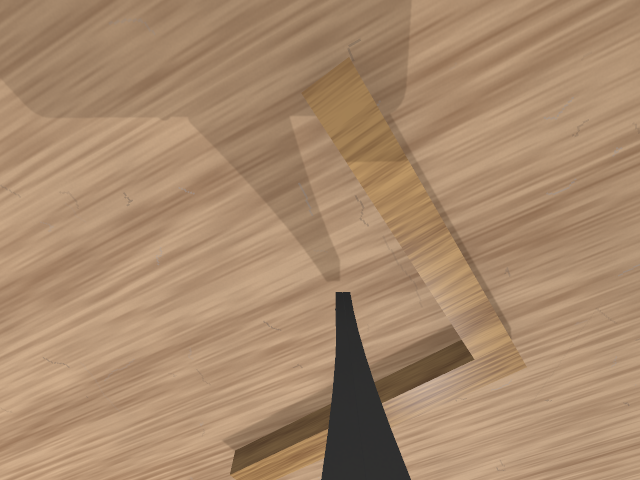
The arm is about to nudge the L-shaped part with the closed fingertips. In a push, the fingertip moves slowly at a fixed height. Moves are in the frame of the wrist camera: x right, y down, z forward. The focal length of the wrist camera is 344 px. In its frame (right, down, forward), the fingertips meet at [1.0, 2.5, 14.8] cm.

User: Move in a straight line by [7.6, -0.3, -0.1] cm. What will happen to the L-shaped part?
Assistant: It slides, and turns clockwise by about 15° (seen from above).
